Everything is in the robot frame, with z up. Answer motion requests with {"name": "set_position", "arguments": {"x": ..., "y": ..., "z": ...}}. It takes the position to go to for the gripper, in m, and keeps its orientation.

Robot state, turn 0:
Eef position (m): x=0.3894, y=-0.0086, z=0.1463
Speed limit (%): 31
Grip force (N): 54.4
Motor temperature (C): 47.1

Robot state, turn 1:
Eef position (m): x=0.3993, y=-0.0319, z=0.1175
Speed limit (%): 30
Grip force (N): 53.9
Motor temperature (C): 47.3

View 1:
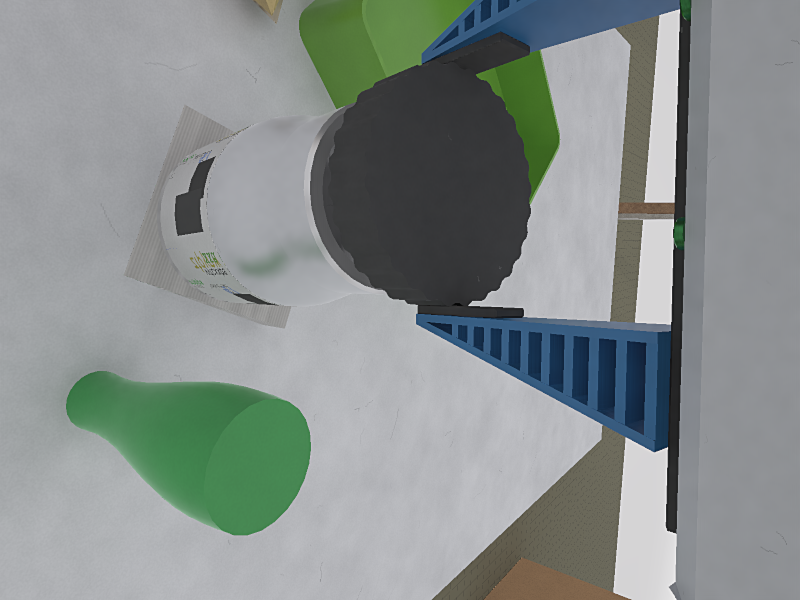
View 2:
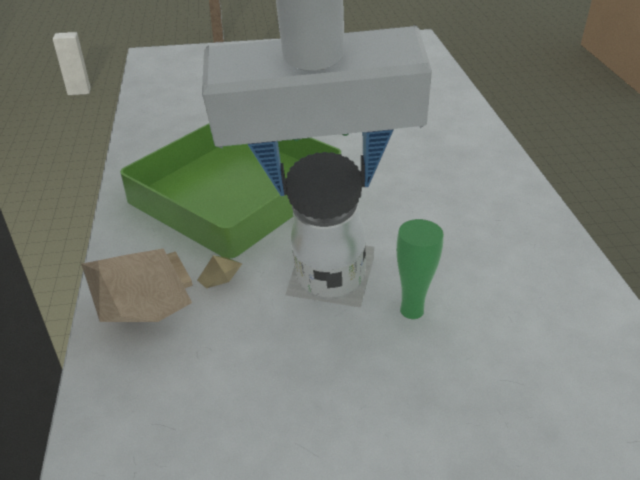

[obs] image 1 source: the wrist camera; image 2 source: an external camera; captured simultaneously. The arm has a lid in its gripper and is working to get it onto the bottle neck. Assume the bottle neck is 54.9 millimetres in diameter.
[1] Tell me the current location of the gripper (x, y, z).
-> x=0.3993, y=-0.0319, z=0.1175

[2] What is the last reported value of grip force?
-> 53.9 N

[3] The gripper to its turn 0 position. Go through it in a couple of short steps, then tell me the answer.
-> Now at x=0.3993, y=-0.0319, z=0.1175
Move by x=-0.0099, y=0.0233, z=0.0288
x: 0.3993 - 0.0099 = 0.3894
y: -0.0319 + 0.0233 = -0.0086
z: 0.1175 + 0.0288 = 0.1463
Answer: {"name": "set_position", "arguments": {"x": 0.3894, "y": -0.0086, "z": 0.1463}}
